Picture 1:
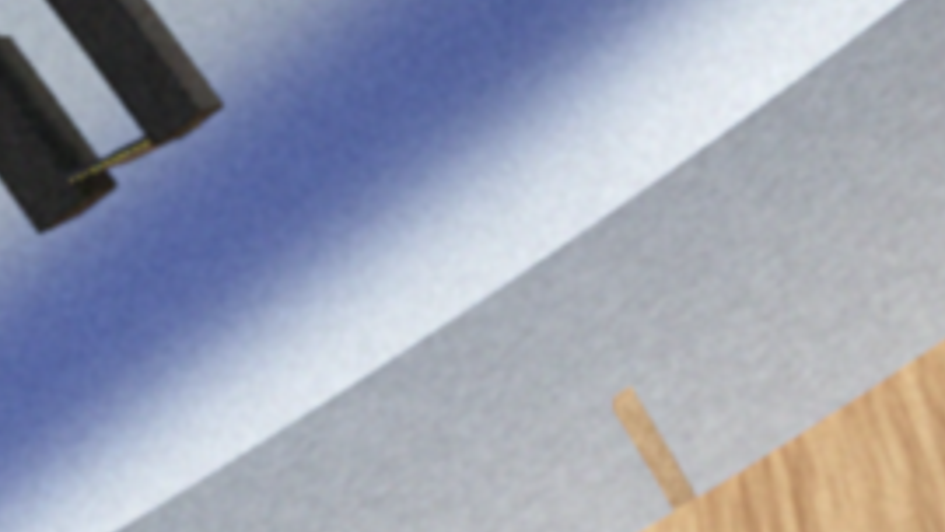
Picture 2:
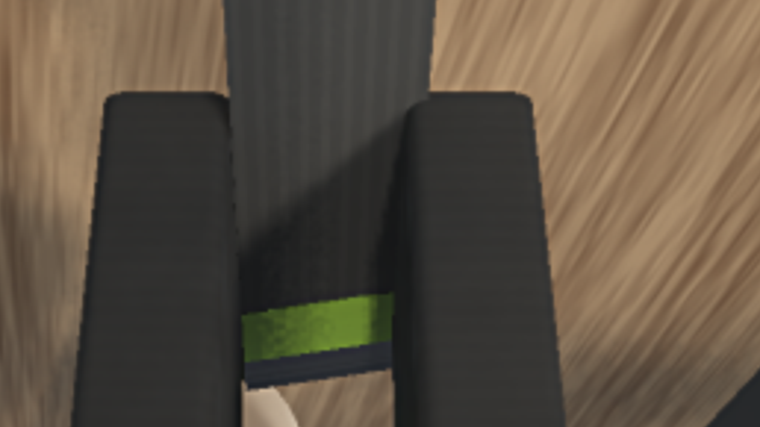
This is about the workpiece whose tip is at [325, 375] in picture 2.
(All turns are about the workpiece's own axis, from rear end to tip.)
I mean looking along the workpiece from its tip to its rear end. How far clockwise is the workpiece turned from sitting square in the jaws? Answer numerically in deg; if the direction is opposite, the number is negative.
10

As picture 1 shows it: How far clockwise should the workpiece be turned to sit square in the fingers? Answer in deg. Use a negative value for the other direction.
-10
